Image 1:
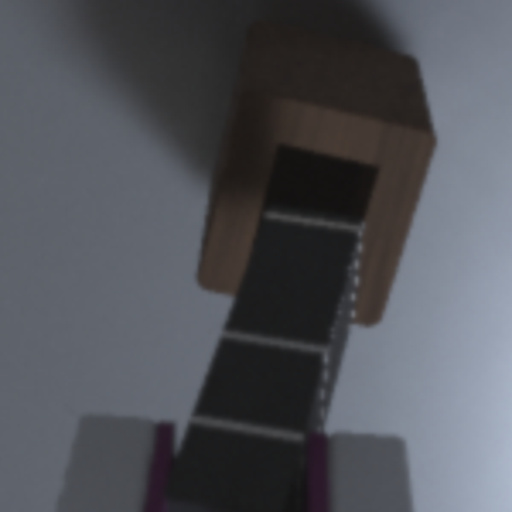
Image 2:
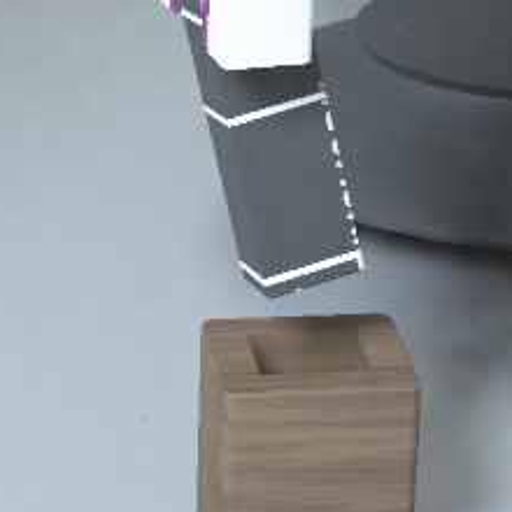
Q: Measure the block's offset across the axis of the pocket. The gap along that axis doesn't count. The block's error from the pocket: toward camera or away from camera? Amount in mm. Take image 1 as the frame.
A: Away from camera, 1.2 mm.
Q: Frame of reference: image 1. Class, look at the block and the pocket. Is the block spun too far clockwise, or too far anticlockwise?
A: anticlockwise
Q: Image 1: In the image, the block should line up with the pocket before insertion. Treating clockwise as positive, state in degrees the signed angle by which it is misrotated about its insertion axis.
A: -9.7°
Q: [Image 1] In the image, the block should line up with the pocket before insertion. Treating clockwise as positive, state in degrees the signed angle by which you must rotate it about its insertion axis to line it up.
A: +9.7°
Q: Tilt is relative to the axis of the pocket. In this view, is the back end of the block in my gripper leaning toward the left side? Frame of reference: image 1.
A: Yes
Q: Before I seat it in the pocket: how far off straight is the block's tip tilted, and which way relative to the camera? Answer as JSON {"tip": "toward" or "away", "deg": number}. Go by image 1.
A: {"tip": "toward", "deg": 11.0}
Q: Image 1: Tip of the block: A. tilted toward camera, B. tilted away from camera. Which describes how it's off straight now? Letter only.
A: A
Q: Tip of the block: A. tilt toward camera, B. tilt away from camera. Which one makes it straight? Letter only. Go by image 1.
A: B
